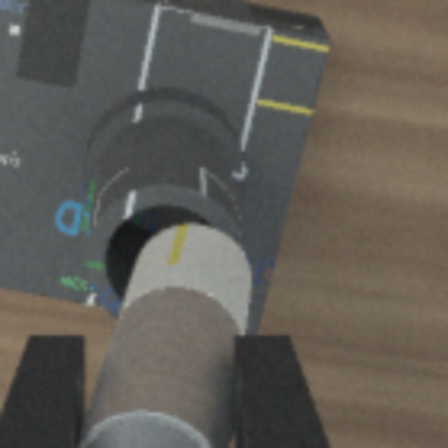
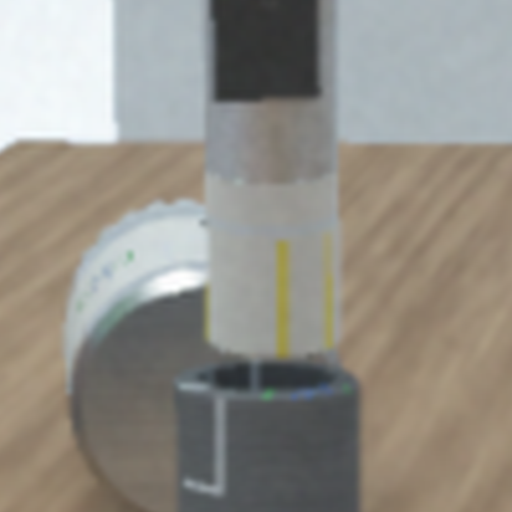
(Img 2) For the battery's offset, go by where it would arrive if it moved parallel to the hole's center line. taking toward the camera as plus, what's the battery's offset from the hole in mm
-3.4 mm

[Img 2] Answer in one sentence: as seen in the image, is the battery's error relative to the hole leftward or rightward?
Its error is rightward.

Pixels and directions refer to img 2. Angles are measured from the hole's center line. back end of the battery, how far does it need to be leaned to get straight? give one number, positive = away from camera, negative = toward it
+6°

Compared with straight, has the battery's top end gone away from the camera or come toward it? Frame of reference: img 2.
Toward
